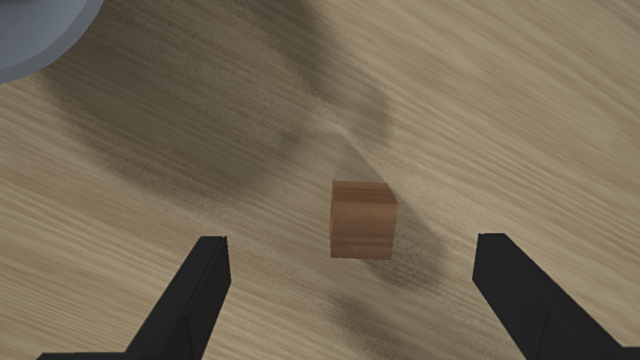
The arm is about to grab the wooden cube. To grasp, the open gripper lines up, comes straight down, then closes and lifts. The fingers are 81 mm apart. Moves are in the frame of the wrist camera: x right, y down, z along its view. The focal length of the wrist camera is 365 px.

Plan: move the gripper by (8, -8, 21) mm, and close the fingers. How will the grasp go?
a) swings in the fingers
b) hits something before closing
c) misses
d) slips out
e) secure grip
e

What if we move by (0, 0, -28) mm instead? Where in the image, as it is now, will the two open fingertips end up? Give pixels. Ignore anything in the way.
(201, 283) and (521, 280)

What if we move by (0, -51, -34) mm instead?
(194, 74) and (534, 70)
